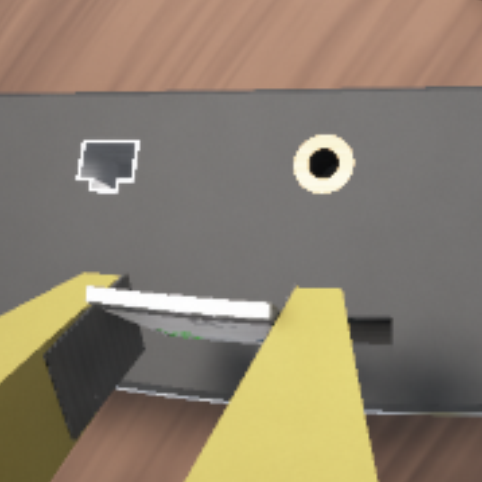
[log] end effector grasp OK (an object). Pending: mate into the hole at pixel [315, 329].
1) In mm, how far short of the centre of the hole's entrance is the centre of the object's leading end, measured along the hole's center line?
Hard to tell when looking along the axis: probably 3 to 16 mm. A side view would settle it.
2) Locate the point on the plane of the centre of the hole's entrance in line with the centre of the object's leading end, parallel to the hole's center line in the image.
[254, 339]
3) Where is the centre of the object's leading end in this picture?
[237, 336]
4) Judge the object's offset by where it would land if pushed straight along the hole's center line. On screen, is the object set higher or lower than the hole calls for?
lower
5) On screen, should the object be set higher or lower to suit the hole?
higher
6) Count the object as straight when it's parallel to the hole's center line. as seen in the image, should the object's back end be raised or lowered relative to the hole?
it should be lowered.
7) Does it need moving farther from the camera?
No.
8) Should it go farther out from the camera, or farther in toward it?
Farther in toward the camera, 10.6 mm.
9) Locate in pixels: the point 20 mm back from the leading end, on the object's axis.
[201, 318]
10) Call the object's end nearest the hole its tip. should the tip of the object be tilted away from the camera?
no
